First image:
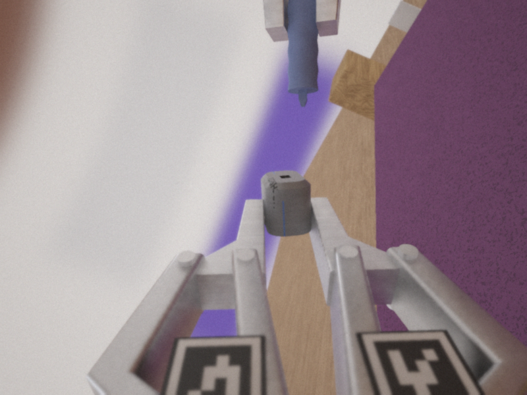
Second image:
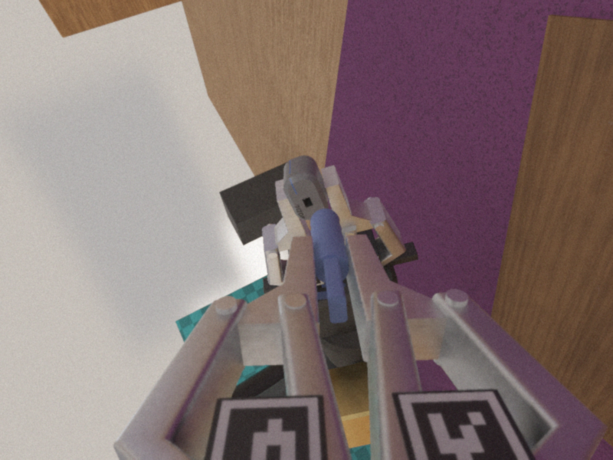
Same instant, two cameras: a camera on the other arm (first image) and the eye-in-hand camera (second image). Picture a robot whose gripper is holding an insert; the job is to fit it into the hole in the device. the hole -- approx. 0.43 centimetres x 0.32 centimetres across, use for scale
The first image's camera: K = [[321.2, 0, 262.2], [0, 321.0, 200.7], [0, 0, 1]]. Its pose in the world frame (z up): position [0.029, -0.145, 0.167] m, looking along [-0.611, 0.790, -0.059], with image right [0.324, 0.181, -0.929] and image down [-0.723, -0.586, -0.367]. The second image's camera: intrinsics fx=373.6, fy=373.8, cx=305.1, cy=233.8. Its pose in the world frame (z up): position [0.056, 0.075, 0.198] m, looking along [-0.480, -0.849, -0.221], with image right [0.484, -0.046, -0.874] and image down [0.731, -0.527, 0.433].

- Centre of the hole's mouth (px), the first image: [285, 176]
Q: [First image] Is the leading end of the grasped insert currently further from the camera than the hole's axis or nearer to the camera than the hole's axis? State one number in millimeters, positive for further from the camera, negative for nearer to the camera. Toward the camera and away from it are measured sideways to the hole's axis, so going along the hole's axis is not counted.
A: 8.0
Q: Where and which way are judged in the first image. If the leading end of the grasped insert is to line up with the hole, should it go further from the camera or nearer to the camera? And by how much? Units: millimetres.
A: Nearer, 8.0 mm
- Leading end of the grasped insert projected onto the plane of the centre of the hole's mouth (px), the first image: [304, 171]
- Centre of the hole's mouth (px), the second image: [307, 202]
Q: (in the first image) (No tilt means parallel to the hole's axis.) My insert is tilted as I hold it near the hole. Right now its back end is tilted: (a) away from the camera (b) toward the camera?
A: a
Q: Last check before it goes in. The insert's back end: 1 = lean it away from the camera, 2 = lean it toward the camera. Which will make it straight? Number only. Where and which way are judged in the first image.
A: 2
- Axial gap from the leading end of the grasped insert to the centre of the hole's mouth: 22.6 mm
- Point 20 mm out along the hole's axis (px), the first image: [283, 116]
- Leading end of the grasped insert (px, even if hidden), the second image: [324, 216]
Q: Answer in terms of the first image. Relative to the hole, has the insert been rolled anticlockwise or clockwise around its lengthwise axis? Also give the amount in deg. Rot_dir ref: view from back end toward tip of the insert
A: Can't tell exactly from this view: somewhere between 27° clockwise and 3° anticlockwise. I'd look again from closer, or from another side.
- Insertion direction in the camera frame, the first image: [0.06, 0.96, 0.28]
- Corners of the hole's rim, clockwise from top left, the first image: [279, 175], [288, 175], [291, 177], [281, 178]
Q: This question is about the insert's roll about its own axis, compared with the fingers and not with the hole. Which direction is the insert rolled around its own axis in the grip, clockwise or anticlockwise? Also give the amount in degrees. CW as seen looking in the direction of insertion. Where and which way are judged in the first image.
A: Hard to tell from this view: probably between 4° clockwise and 26° anticlockwise. I'd look again from closer, or from another side.
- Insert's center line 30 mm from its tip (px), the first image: [302, 13]
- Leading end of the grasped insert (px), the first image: [302, 106]
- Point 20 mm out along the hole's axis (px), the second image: [309, 231]
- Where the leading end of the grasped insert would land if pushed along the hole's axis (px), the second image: [320, 183]
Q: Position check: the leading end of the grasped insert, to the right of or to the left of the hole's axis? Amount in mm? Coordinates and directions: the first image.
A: Right, 6.7 mm
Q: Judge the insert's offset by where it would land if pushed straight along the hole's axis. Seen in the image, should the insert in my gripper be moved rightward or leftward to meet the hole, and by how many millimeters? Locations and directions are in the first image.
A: Leftward, 6.7 mm
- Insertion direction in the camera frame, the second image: [-0.03, -0.62, 0.78]
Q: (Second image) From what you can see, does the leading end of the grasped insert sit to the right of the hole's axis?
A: Yes
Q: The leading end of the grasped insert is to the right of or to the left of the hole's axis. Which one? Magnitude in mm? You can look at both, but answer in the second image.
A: Right, 5.9 mm
